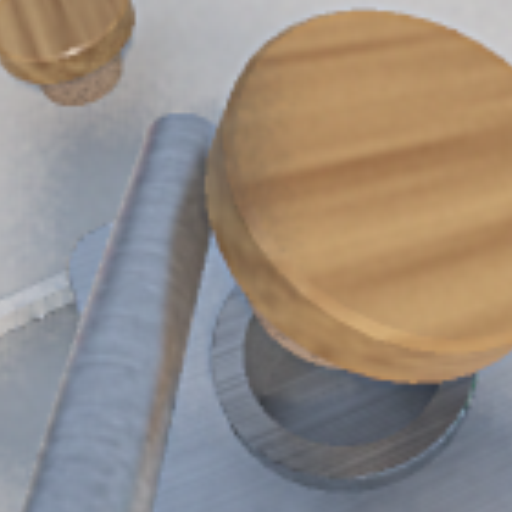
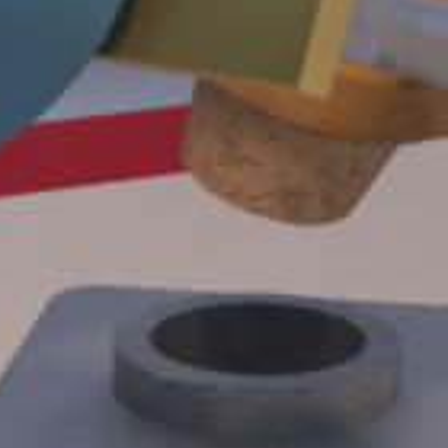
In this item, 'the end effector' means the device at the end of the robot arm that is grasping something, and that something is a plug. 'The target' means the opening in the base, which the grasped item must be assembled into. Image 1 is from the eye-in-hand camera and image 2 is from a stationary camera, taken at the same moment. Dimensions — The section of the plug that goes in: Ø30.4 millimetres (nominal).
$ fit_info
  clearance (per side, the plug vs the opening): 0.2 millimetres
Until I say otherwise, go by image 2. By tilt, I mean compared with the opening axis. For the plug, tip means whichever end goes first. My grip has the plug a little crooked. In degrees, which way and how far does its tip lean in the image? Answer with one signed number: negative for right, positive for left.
18°

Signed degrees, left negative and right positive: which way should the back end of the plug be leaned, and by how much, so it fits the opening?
-18°

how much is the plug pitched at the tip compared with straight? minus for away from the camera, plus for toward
-11°

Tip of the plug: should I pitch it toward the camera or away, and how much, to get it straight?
Toward, 11°
